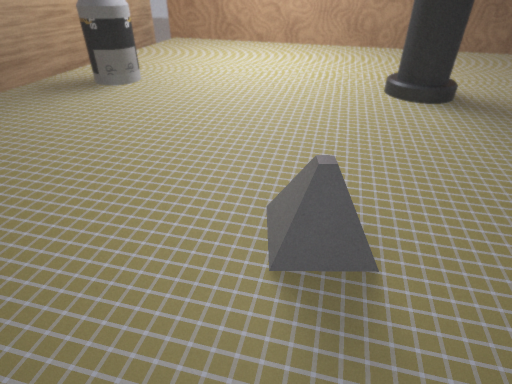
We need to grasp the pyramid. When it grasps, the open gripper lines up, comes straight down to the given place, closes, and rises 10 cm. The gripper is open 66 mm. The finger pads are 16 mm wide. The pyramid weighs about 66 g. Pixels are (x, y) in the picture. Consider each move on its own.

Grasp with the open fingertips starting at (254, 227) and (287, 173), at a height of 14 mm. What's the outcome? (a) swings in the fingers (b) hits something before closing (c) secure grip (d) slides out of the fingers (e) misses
d

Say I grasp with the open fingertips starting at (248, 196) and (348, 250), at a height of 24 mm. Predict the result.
It slips out of the fingers as they lift.

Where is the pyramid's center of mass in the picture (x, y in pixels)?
(318, 215)
